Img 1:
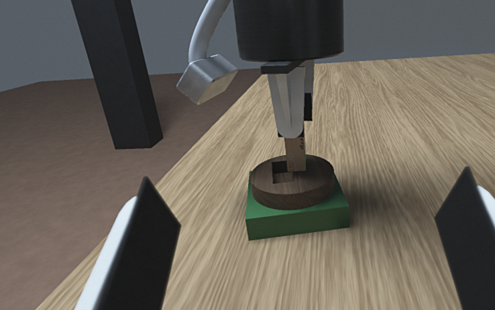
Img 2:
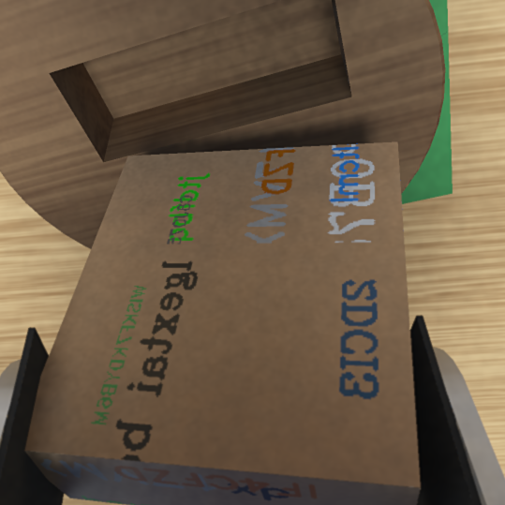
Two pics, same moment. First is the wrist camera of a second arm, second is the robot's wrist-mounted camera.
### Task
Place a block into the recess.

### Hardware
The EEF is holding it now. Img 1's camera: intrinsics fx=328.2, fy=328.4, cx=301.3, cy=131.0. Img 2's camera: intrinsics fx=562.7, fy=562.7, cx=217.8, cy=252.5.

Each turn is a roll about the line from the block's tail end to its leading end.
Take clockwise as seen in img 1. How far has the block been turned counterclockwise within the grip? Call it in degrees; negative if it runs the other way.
9.8
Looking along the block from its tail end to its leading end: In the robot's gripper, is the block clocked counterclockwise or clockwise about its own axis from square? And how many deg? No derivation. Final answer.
Counterclockwise, 9.8°
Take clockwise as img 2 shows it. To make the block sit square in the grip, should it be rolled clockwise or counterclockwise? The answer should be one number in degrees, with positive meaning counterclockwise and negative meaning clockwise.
-9.8
